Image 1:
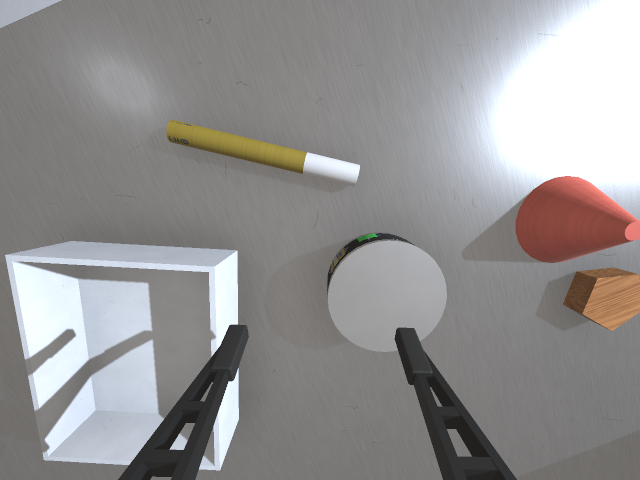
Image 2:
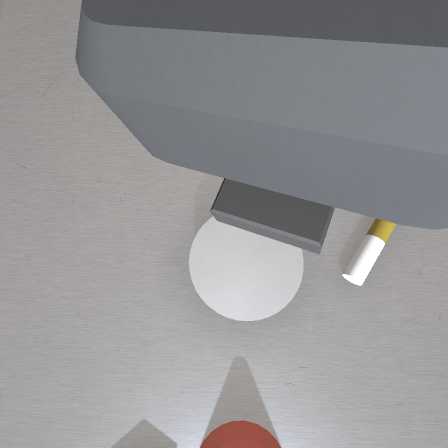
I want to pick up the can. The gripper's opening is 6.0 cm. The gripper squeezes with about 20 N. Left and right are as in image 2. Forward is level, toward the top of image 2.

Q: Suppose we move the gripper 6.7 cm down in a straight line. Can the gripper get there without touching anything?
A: Yes
